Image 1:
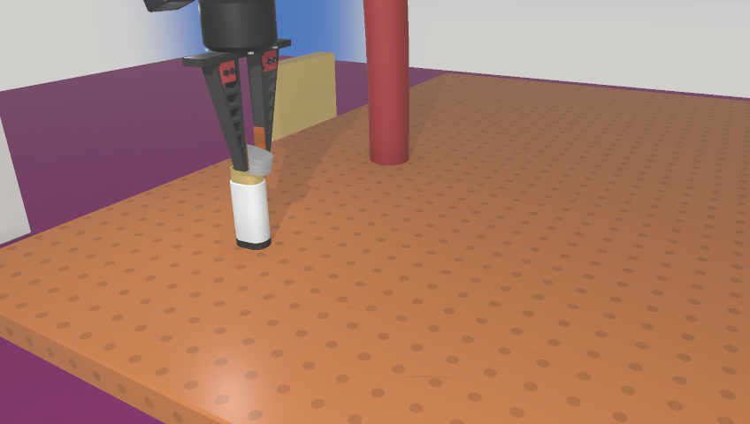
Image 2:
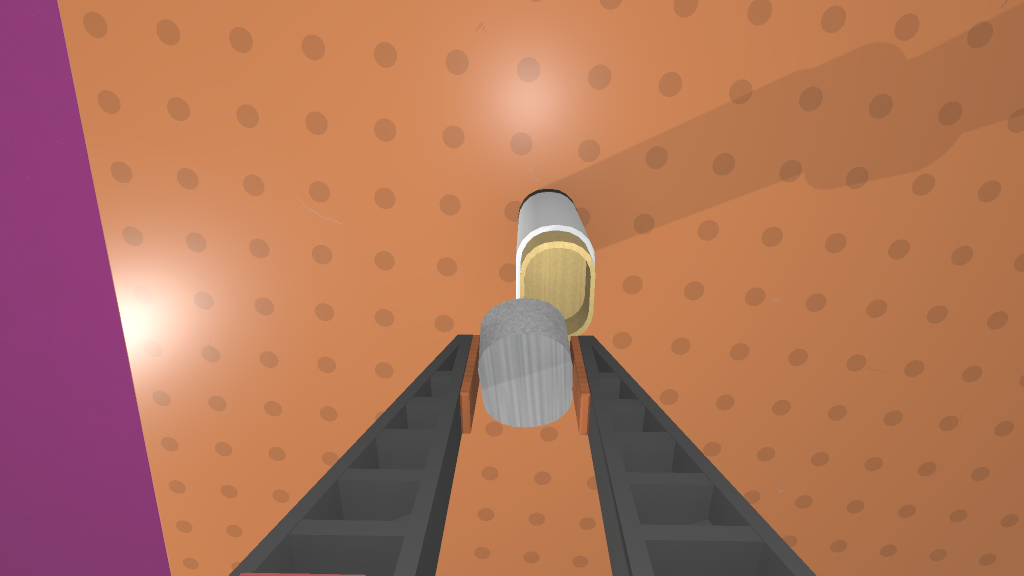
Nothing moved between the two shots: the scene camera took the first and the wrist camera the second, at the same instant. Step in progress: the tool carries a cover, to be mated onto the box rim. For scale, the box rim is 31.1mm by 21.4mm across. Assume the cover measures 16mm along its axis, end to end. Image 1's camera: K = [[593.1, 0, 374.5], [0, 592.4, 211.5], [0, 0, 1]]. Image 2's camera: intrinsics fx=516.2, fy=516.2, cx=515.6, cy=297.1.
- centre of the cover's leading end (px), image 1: x=252, y=167
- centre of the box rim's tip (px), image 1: x=246, y=167
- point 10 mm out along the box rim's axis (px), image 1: x=245, y=157
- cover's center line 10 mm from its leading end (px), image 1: x=253, y=157
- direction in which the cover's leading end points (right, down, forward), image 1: [-0.23, 0.86, 0.45]
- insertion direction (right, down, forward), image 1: [0.01, 0.92, 0.40]
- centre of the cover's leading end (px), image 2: x=524, y=345
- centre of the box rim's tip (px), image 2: x=557, y=293
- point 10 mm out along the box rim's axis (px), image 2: x=559, y=306
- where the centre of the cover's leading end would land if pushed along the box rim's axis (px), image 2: x=524, y=338
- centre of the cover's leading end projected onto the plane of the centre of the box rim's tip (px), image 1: x=252, y=172
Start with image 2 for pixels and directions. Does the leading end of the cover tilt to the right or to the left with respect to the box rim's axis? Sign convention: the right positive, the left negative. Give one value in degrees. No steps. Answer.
-1
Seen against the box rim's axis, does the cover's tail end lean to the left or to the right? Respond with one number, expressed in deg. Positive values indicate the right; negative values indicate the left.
1
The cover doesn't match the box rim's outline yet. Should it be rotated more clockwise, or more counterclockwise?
It should be rotated more clockwise.
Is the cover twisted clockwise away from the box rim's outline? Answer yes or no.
No
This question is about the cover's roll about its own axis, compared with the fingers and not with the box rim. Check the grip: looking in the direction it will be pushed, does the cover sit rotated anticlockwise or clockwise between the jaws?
It sits rotated anticlockwise between the jaws.
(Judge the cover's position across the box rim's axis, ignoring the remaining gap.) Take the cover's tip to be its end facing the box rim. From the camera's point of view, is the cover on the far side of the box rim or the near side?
The far side
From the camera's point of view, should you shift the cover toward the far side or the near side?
The near side
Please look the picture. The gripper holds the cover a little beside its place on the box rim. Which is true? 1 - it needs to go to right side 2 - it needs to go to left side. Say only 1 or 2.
1
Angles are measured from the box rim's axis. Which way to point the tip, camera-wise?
Away from the camera.
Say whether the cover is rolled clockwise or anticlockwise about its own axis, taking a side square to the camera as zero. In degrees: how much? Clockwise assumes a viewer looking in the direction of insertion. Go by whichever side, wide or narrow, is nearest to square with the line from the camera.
anticlockwise, 1°
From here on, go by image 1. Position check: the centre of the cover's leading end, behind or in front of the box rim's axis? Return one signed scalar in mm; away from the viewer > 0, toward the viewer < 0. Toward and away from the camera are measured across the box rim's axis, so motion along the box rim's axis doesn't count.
-16.2
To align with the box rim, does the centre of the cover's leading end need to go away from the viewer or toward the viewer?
away
